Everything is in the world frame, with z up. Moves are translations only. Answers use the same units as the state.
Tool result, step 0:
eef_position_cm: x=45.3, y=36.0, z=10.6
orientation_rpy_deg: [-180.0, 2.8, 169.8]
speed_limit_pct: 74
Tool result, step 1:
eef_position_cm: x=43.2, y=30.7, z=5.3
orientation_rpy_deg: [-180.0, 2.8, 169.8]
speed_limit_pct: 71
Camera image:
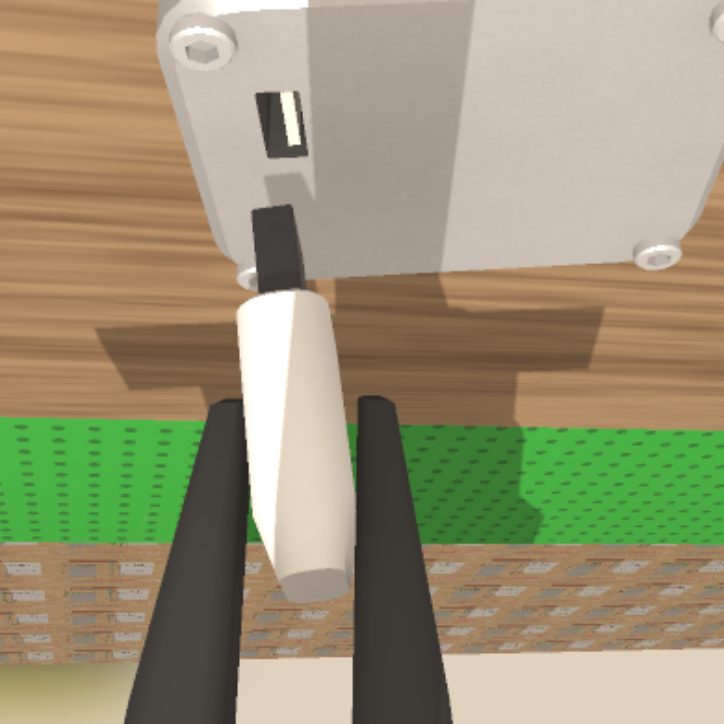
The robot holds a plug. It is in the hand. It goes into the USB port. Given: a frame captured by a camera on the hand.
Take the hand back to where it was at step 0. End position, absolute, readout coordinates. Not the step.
x=45.3, y=36.0, z=10.6
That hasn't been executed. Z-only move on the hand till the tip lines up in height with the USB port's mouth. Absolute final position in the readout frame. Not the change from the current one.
x=43.2, y=30.7, z=4.4
